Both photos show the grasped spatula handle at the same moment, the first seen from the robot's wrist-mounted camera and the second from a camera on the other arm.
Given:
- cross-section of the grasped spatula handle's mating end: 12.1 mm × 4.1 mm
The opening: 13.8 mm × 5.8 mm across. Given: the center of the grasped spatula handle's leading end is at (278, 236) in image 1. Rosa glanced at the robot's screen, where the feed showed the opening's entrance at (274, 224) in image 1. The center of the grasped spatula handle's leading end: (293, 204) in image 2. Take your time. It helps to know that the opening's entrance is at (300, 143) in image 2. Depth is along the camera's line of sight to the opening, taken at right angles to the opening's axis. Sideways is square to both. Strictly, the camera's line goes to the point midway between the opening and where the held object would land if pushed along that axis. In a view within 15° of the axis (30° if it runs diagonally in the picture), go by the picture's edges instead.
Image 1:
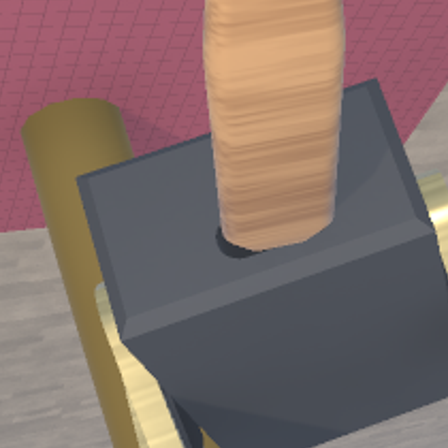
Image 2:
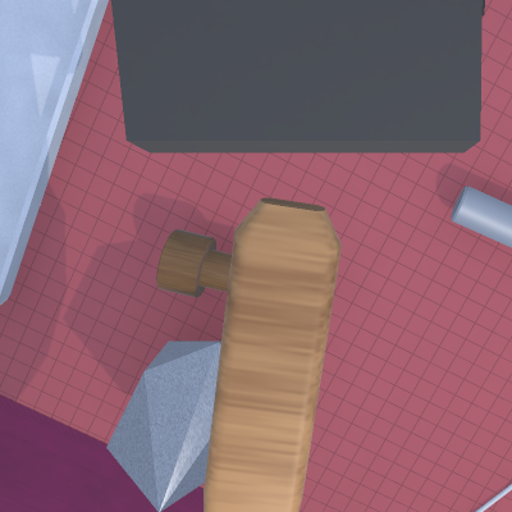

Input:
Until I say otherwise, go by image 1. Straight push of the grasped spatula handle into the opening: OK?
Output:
Not yet. Swing the grasped spatula handle's rear end 10° left, pivoting on its leading end. Turn it 3° counterclockwise, as seen from its rear end. Shift the grasped spatula handle 4.6 mm to the far side. Then slide it straight in.
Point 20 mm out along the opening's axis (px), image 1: (236, 144)
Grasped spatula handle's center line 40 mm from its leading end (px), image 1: (274, 25)
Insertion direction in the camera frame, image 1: [0.01, 0.38, 0.93]
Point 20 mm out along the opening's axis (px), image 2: (308, 303)
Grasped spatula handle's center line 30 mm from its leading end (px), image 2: (260, 438)
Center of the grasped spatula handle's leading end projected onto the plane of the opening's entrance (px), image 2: (290, 151)
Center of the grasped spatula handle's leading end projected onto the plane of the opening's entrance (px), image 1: (288, 257)
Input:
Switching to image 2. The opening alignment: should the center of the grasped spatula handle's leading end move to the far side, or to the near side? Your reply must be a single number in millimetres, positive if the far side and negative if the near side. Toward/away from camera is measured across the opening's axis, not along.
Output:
4.4
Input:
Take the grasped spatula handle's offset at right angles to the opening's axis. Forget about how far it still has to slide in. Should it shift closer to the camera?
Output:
No
